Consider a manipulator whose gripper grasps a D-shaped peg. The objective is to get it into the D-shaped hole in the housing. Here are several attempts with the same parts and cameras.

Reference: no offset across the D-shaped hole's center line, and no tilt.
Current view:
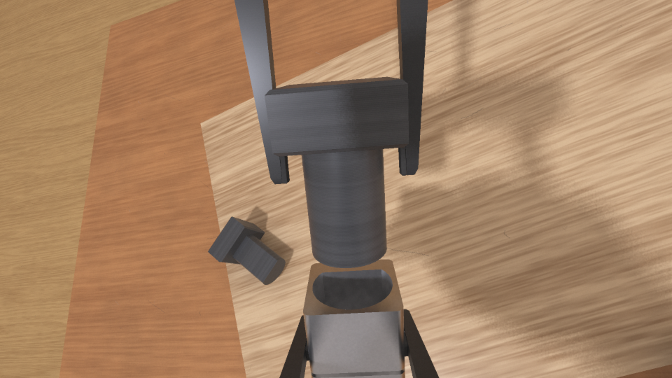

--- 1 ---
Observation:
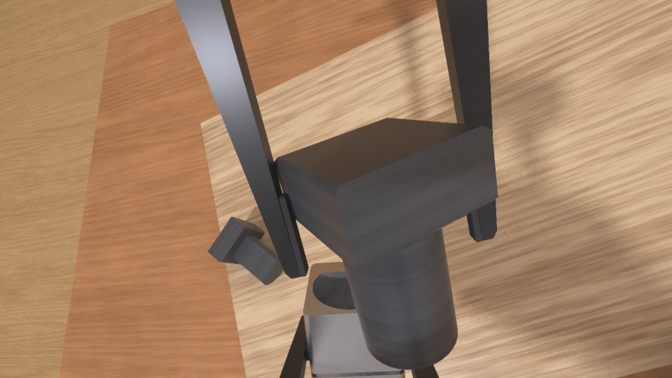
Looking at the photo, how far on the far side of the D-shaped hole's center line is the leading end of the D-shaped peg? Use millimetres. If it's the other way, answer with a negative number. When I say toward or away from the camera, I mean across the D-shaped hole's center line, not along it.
-22.6
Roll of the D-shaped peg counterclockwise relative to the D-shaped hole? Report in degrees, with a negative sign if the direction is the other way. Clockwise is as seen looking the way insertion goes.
28
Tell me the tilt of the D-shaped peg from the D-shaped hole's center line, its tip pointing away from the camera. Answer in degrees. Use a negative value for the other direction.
4
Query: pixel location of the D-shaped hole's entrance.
[352, 284]
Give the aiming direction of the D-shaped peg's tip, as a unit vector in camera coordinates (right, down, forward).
[0.24, 0.90, 0.35]

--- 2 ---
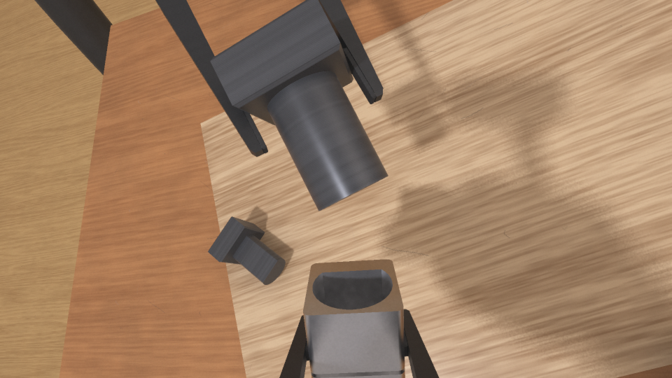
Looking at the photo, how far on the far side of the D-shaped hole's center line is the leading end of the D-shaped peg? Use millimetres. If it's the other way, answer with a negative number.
0.9
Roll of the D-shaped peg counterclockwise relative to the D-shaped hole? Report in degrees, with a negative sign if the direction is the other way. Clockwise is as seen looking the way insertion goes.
-2
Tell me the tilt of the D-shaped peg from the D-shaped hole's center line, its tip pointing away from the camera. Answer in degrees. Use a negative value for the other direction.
-20
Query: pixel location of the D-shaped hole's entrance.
[352, 284]
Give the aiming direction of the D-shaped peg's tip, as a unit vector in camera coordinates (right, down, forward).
[0.45, 0.89, -0.05]

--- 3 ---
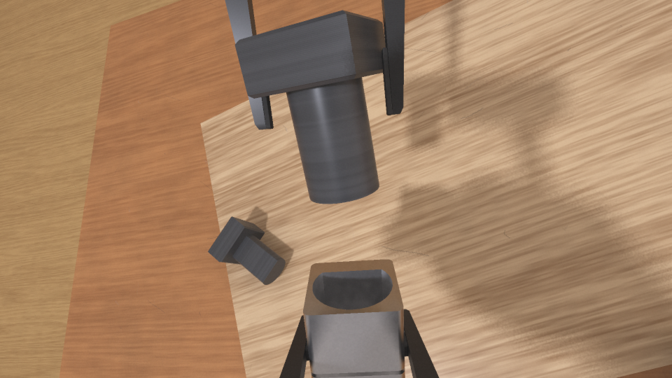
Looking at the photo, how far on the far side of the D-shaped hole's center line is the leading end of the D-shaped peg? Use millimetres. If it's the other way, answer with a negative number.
10.5
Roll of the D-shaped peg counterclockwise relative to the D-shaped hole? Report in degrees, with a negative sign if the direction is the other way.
-21
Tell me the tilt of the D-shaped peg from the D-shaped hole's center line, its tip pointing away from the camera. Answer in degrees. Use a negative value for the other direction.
-1
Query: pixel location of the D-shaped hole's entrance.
[352, 284]
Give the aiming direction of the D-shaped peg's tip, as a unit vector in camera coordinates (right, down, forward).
[0.19, 0.94, 0.29]

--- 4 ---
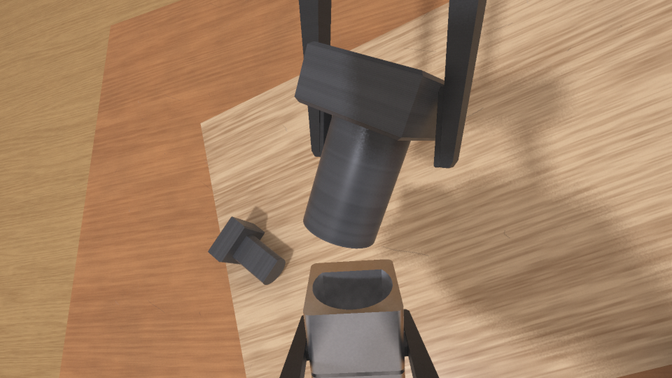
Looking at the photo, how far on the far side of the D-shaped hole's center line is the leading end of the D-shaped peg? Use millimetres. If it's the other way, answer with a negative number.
1.6
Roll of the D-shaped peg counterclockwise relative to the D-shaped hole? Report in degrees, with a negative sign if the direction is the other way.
-34
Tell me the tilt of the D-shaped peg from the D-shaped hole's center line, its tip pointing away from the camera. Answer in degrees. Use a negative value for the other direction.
1
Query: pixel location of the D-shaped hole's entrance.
[352, 284]
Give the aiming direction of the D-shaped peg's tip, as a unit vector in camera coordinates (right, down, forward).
[-0.28, 0.91, 0.31]
